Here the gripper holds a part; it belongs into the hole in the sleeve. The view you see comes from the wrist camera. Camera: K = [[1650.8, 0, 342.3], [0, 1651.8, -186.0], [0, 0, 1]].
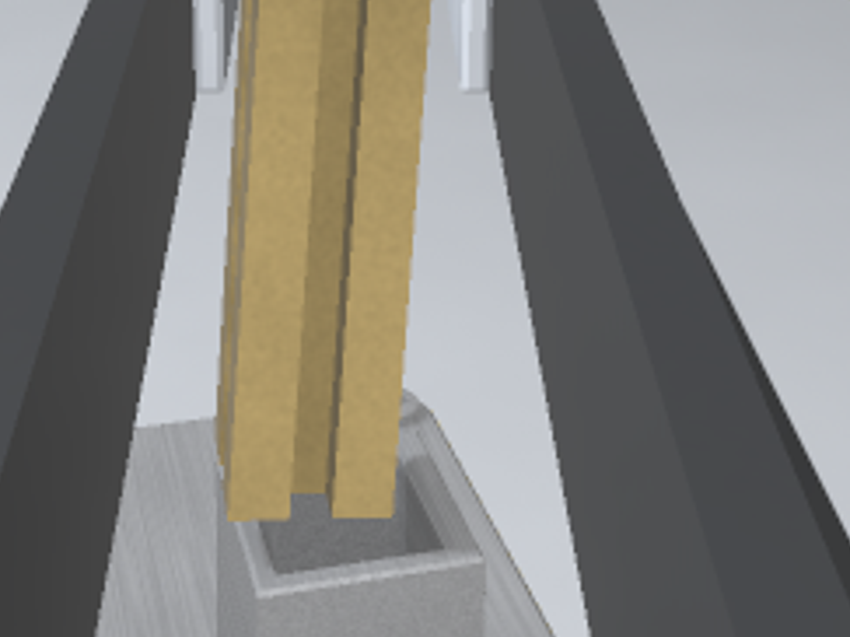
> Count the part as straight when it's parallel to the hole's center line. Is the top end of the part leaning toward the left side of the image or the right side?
Right side
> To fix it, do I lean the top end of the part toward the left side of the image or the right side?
Left side
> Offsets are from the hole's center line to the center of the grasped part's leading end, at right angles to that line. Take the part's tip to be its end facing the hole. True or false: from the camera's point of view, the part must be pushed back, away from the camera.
True
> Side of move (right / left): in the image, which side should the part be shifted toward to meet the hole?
Right
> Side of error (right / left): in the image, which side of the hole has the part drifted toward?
Left
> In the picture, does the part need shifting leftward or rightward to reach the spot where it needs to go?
It needs shifting rightward.
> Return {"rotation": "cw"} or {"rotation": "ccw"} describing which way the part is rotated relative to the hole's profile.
{"rotation": "cw"}
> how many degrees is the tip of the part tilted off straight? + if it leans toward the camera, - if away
+4°
